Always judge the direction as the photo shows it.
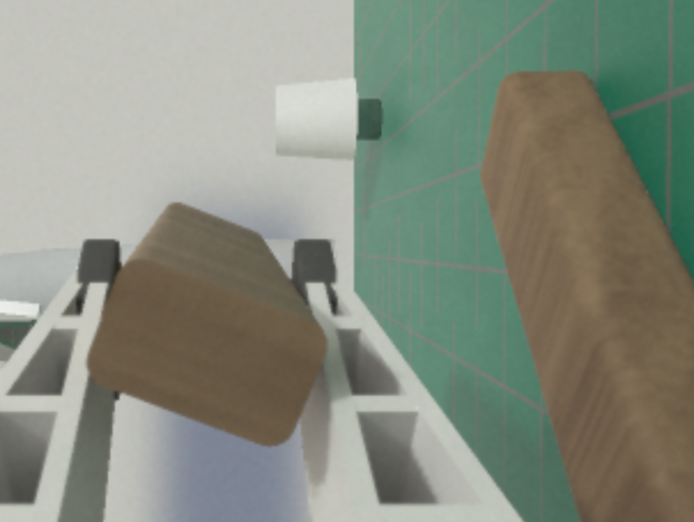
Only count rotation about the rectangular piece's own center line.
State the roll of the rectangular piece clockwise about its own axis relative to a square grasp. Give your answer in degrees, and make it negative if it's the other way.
+21

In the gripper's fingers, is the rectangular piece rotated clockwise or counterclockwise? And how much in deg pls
21 degrees clockwise
